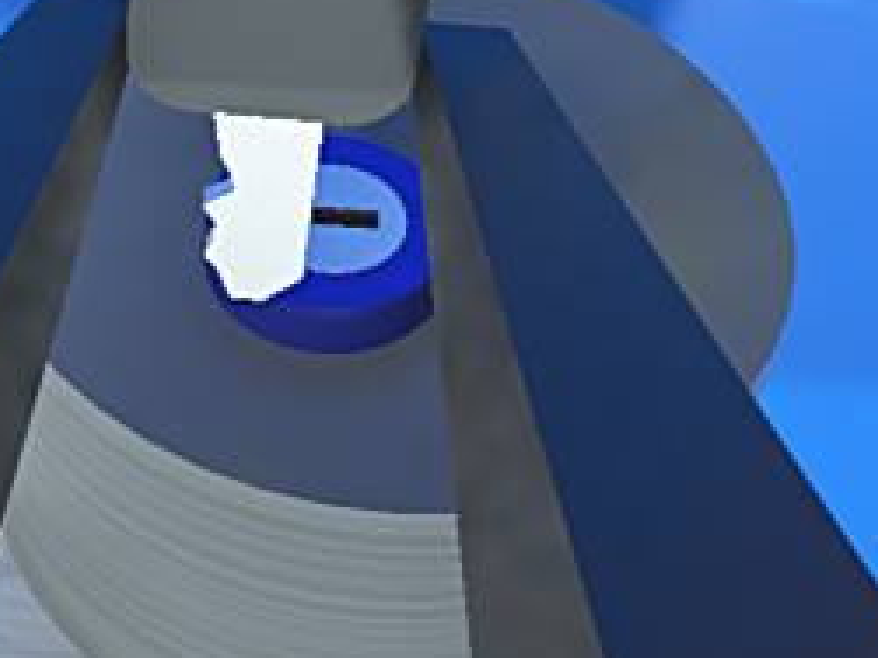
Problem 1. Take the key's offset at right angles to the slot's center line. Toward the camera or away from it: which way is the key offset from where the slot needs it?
Toward
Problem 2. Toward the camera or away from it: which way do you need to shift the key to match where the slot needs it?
Away
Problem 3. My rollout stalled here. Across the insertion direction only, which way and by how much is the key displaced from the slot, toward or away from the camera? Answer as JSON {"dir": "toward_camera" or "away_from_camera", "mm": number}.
{"dir": "toward_camera", "mm": 17.0}
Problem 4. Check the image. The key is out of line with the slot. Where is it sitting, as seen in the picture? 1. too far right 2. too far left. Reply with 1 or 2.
2
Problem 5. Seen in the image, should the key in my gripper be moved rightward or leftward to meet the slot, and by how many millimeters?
Rightward, 7.0 mm
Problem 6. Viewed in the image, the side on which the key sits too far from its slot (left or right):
Left
